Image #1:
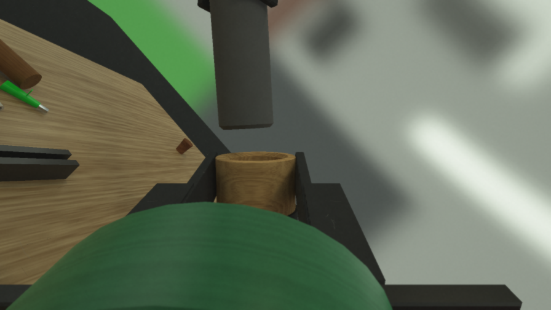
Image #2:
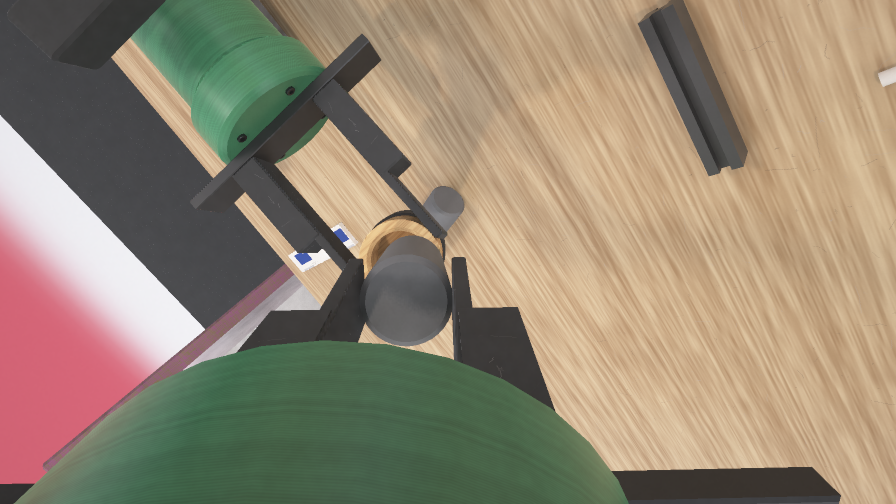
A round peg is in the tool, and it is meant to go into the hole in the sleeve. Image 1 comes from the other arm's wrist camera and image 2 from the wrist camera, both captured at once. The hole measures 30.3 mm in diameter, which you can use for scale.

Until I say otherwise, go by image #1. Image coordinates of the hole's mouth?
(256, 156)
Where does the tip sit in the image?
(246, 128)
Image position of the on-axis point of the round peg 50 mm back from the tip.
(240, 32)
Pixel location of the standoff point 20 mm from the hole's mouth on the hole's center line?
(255, 118)
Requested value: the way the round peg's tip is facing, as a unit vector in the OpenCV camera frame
[0.05, 0.99, 0.11]
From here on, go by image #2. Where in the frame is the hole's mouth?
(400, 261)
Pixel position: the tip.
(412, 265)
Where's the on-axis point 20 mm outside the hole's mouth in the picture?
(396, 268)
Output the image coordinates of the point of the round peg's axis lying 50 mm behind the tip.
(409, 285)
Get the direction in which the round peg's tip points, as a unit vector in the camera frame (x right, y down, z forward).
[-0.06, -0.11, 0.99]
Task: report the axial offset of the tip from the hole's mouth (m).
0.0146 m
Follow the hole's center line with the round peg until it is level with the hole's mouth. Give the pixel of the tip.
(414, 260)
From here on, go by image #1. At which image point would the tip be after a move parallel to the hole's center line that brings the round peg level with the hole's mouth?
(247, 155)
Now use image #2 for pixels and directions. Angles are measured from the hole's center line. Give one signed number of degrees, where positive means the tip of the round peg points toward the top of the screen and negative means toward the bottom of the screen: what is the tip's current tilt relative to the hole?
-1.7
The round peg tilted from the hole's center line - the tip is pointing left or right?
Left
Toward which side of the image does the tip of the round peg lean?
Left
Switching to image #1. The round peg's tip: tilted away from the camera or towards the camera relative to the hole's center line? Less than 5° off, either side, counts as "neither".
neither
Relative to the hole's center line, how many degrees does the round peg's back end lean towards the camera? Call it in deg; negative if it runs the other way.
-0.7
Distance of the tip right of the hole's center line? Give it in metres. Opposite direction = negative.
-0.0048
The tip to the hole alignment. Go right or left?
Right
